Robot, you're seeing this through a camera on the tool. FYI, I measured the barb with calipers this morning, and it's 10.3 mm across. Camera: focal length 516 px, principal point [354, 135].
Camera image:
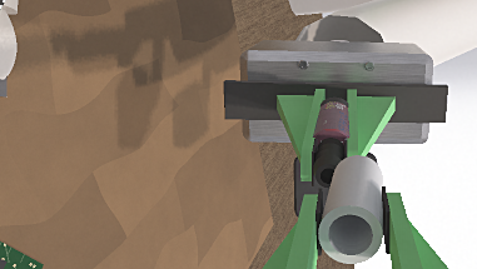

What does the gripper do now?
Tilt the held tubing's rear end 3.9° right, pivoting on its leading end. Move the held tubing 9 mm left. Then slide it straight on.
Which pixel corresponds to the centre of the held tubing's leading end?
[358, 178]
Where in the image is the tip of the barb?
[328, 176]
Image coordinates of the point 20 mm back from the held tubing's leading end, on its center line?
[354, 204]
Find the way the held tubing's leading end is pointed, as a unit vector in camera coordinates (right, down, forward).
[0.06, -0.28, 0.96]
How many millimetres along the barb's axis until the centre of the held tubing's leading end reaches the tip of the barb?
1 mm
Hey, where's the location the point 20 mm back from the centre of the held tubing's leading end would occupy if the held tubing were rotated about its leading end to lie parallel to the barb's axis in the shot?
[359, 205]
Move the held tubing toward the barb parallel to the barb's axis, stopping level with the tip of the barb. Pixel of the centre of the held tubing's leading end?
[358, 177]
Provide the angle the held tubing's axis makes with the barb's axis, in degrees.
3.9
